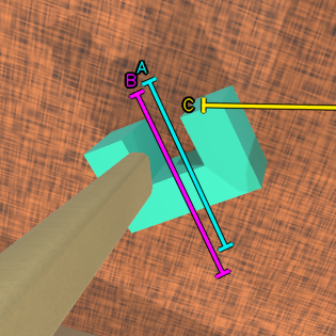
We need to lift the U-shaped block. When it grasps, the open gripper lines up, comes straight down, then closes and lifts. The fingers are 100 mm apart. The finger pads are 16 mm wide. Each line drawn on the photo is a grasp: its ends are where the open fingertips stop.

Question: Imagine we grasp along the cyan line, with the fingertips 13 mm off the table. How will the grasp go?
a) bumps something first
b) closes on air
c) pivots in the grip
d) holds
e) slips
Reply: d
